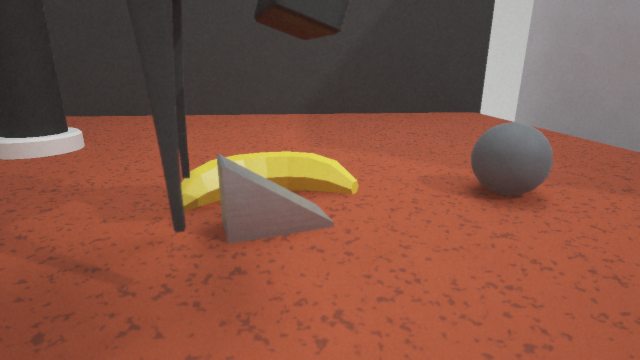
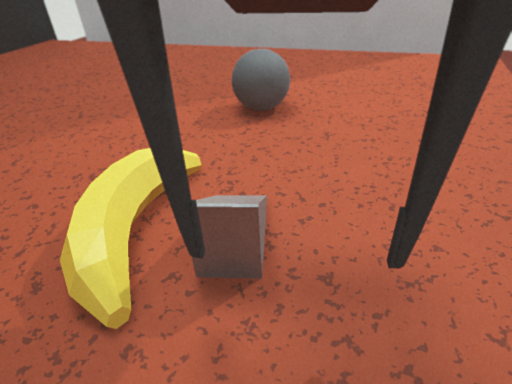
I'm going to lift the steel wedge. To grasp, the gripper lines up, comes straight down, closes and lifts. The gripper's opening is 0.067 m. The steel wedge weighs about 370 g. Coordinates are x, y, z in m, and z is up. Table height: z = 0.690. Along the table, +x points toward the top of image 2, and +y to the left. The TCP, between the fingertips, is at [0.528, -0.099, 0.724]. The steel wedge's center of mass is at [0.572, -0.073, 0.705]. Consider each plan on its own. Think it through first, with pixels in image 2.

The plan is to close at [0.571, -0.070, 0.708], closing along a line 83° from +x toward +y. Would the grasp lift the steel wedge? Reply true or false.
Open fingertips: [161, 217] and [292, 222]
Their height above the table: 0.018 m
Way in: clear.
The fingers overlap it by 0.014 m from their tips.
Width at the pads: 0.031 m
Once gripped, the pads press on it head-on.
Weight: about 370 g
Center of mass: [231, 223], 0.001 m horizontally from the middle of where it's gripped
The pads can hold that.
Answer: true

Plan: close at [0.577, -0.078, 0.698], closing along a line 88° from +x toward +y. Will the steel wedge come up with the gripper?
Open fingertips: [180, 227] and [306, 226]
Their height above the table: 0.008 m
Way in: clear.
The fingers overlap it by 0.020 m from their tips.
Width at the pads: 0.031 m
Once gripped, the pads press on it head-on.
Weight: about 370 g
Center of mass: [231, 223], 0.005 m horizontally from the middle of where it's gripped
The pads can hold that.
Answer: Yes
